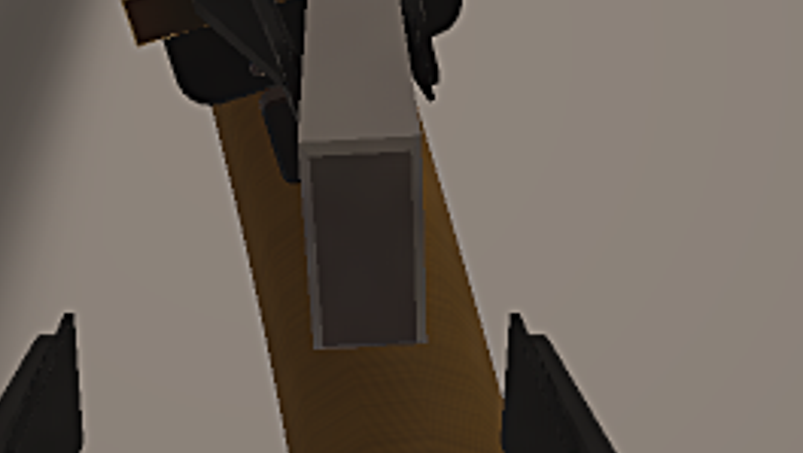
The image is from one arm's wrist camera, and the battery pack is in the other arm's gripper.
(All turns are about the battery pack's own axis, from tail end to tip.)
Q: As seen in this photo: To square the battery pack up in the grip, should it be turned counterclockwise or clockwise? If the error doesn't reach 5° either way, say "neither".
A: counterclockwise

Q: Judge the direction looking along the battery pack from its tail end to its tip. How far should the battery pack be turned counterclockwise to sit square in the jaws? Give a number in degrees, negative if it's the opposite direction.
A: -12
